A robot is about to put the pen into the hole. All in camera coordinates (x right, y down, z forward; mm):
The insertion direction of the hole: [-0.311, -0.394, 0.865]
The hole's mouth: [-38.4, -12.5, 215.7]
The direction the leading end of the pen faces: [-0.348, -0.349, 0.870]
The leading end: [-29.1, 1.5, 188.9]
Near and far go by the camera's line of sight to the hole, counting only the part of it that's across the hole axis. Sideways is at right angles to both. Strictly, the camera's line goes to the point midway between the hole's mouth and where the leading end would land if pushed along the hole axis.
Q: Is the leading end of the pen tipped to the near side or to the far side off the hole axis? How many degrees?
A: 2° to the far side
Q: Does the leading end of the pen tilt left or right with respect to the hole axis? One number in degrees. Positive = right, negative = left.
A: -3
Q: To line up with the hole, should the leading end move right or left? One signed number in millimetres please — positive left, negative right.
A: -1
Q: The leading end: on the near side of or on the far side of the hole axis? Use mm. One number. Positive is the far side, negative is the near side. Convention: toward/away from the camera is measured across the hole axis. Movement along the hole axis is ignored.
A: +1
